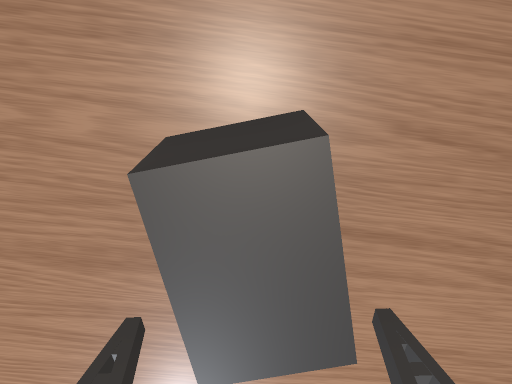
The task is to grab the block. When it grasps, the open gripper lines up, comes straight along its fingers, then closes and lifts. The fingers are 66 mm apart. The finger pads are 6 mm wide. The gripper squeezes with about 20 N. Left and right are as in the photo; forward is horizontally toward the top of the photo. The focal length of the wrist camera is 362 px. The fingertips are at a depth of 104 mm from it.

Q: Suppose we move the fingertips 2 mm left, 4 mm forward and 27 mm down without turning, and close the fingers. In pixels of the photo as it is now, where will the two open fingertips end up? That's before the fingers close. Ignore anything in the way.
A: [158, 262] and [345, 255]

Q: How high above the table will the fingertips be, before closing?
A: 13 mm

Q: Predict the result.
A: It's held firmly, and lifts cleanly.
